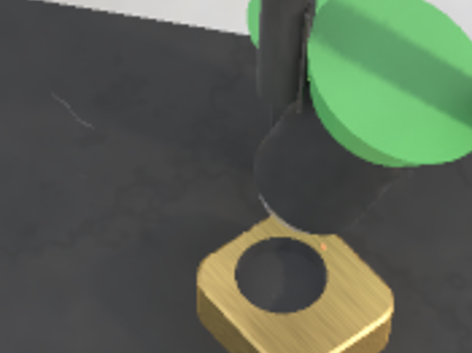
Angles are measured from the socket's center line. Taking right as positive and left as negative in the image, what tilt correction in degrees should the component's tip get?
21.4°
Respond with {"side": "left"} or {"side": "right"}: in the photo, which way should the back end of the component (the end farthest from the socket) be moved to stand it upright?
{"side": "left"}
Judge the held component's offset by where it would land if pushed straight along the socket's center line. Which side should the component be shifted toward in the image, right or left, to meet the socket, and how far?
Left, 4 mm
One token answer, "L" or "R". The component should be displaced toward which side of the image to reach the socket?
L
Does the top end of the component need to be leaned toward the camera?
No
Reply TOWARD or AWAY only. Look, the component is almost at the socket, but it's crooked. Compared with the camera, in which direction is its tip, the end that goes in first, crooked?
AWAY
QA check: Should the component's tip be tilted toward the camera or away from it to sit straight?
The tip should be tilted 3.5° toward the camera.
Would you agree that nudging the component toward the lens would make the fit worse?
No
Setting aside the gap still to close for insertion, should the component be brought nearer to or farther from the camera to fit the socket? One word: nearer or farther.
nearer
